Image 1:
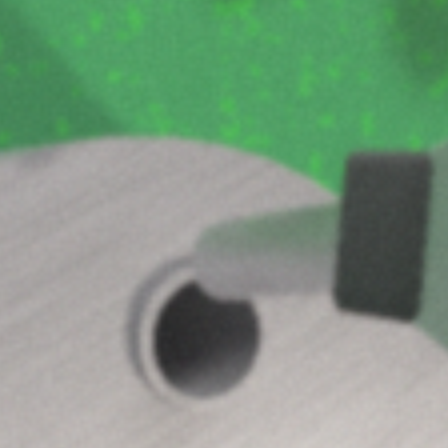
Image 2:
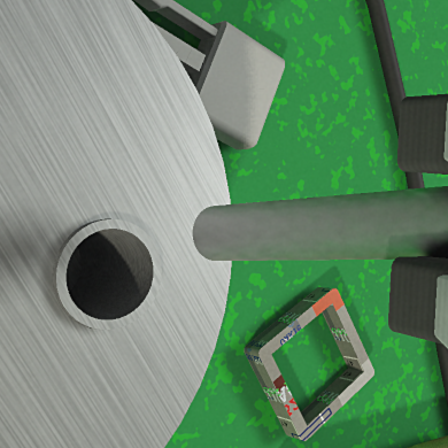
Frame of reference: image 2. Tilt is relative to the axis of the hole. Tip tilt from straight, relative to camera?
4.0° toward the camera.
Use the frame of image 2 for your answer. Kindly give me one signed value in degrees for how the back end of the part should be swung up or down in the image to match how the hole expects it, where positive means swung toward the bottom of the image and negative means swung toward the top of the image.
+3.1°
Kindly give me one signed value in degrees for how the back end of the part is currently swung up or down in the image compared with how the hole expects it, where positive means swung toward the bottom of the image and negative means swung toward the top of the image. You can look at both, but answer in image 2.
-3.1°
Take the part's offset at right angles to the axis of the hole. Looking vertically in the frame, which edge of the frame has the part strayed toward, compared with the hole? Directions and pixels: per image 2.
The top edge
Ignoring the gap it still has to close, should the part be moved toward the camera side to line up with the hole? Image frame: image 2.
Yes
